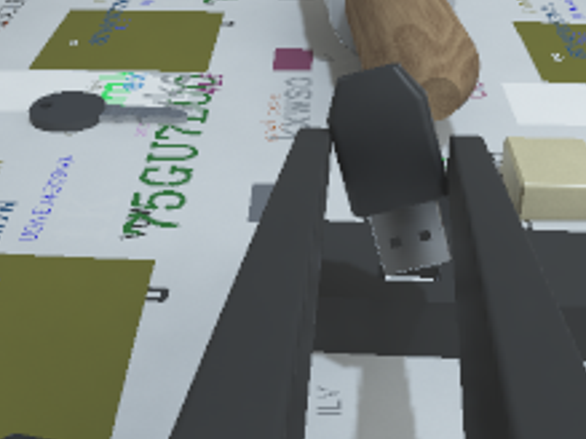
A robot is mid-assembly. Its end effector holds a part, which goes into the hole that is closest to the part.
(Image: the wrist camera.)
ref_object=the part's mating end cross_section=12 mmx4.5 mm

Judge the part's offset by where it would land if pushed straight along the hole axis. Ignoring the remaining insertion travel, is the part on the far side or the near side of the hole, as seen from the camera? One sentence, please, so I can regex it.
It is on the near side.
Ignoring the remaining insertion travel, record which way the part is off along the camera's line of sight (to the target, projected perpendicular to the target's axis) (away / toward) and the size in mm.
Toward, 17 mm
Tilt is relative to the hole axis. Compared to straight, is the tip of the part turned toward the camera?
Yes
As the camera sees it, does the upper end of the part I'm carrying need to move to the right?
Yes
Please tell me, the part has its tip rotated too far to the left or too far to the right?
Too far to the right.
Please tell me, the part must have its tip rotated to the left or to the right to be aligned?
To the left.
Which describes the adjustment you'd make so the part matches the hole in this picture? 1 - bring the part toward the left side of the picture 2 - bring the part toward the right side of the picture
1
